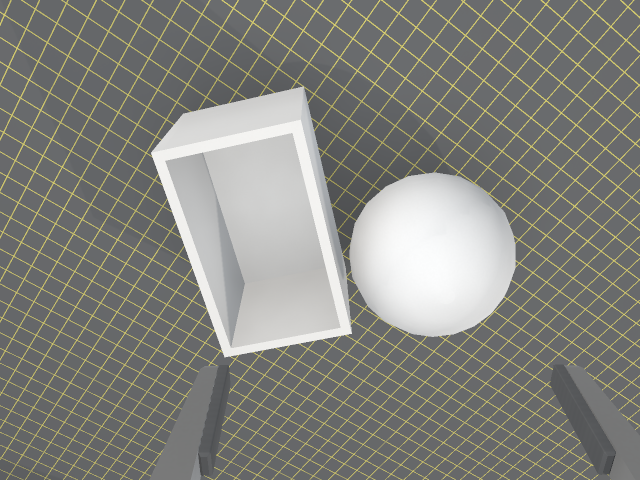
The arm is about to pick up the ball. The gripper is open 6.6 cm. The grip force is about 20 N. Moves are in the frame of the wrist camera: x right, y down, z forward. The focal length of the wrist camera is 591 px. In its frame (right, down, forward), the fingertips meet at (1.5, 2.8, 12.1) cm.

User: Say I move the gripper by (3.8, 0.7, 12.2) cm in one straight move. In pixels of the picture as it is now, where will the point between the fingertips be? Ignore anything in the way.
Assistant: (447, 323)

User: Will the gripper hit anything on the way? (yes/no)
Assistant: no
